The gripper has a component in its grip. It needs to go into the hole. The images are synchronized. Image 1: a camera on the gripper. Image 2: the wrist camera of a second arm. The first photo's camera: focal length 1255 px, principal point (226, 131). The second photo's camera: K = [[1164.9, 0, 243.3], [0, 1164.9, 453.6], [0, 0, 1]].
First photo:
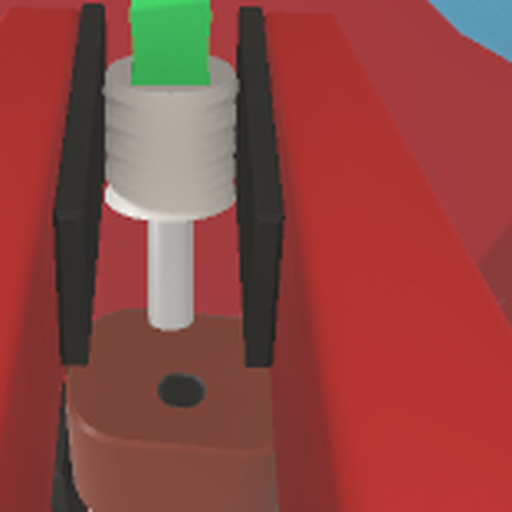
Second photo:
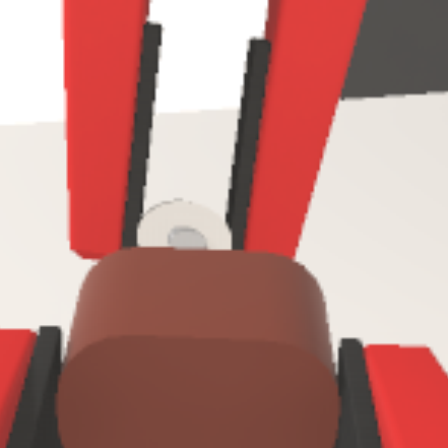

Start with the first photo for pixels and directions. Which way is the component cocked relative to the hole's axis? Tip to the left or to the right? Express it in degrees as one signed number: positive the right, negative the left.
1
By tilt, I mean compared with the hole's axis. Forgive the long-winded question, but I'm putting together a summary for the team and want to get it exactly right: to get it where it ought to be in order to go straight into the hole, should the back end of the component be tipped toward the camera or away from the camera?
Toward
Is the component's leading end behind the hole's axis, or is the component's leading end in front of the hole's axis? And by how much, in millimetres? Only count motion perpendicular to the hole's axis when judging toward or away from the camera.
0.4 mm in front
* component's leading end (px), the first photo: (171, 319)
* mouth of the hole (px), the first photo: (181, 390)
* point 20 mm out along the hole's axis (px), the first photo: (185, 287)
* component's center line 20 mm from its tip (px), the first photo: (170, 144)
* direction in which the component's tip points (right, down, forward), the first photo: [-0.02, 0.89, 0.45]
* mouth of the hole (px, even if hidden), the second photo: (196, 305)
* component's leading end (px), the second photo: (188, 245)
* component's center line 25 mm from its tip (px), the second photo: (182, 236)
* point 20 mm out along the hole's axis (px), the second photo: (199, 231)
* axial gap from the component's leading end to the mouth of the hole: 14.6 mm
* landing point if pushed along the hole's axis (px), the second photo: (184, 301)
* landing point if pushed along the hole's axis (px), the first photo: (169, 392)
